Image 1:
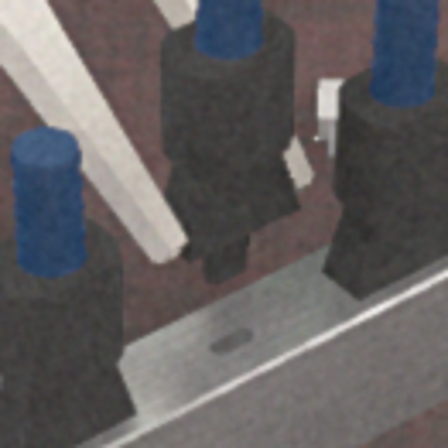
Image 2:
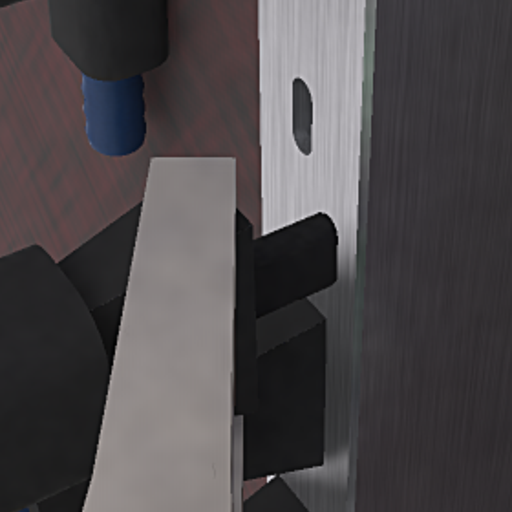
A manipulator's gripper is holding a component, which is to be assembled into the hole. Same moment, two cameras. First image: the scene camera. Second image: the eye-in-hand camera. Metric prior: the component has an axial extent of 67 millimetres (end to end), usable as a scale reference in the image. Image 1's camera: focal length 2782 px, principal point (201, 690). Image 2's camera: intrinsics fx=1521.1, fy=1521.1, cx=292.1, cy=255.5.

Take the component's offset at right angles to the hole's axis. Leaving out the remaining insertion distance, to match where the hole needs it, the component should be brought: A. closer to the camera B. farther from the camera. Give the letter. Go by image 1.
A
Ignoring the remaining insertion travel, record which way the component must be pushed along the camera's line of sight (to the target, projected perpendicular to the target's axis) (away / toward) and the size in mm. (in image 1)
Toward, 13 mm
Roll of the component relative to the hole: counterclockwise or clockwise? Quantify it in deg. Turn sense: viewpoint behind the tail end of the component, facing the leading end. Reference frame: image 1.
0.0°
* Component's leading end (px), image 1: (226, 273)
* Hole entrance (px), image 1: (232, 341)
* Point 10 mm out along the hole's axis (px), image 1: (232, 295)
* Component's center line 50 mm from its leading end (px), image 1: (228, 22)
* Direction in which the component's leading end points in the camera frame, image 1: [0.00, 0.68, 0.73]
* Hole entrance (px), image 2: (302, 116)
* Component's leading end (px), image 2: (328, 248)
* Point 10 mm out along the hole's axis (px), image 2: (214, 150)
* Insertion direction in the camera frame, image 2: [0.84, -0.35, 0.40]
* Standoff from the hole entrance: 0.004 m
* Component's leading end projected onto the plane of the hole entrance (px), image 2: (362, 233)
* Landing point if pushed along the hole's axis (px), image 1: (226, 291)
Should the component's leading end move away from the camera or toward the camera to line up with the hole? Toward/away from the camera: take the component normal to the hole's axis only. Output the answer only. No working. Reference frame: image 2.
Away
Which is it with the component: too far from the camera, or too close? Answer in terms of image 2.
Too close to the camera, 3 mm.
